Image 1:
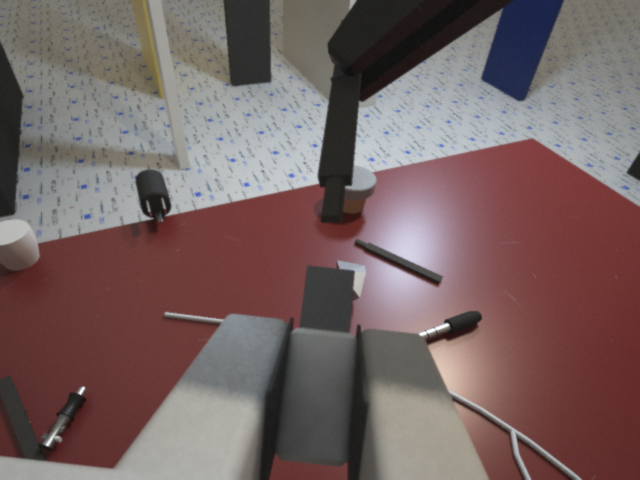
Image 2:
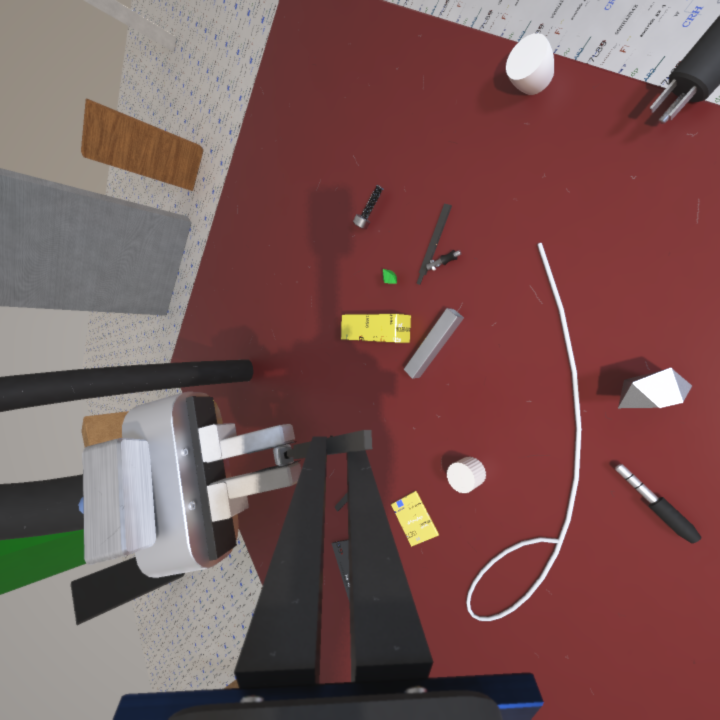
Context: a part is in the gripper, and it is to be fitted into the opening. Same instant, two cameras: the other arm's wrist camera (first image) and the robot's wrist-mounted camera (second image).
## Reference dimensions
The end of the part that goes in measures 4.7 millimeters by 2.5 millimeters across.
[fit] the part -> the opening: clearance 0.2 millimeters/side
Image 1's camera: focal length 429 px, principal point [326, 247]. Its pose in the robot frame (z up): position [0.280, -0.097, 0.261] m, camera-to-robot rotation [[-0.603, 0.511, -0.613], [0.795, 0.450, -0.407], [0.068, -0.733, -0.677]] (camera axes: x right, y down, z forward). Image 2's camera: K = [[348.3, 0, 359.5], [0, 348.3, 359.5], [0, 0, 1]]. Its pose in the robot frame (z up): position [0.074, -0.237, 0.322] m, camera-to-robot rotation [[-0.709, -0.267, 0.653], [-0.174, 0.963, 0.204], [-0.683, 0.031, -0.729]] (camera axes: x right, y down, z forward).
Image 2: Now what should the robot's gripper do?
Swing the part's tail end 15° left and 4° down in the image, pivoting on its leading end. Roll it 13° counterclockwise, as seen from its tail end. Move the part 1.3 mm down in the image. Then push it straight in.
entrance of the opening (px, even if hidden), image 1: [330, 273]
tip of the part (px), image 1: [330, 219]
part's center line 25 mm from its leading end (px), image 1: [339, 140]
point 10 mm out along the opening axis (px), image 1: [335, 227]
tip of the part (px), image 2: [288, 453]
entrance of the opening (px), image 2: [286, 455]
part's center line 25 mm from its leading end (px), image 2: [306, 450]
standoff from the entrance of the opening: 11.9 mm
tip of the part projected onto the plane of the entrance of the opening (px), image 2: [286, 453]
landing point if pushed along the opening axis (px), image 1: [324, 272]
